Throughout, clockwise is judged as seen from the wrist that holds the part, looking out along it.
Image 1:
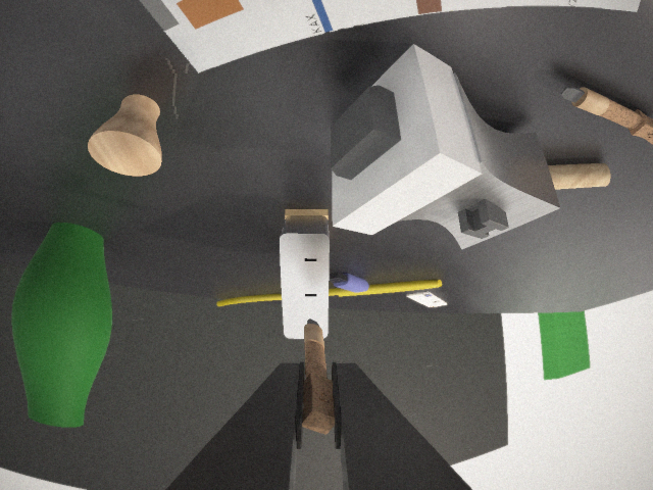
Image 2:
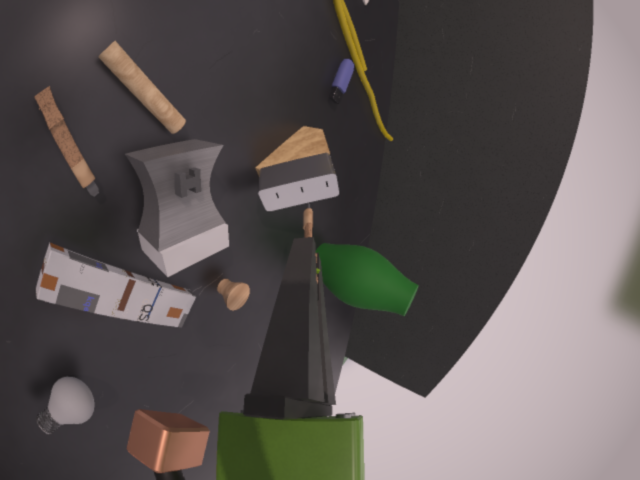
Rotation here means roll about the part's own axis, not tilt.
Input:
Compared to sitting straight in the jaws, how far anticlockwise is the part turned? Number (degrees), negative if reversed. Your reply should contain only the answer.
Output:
-29
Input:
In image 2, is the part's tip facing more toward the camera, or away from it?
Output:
away
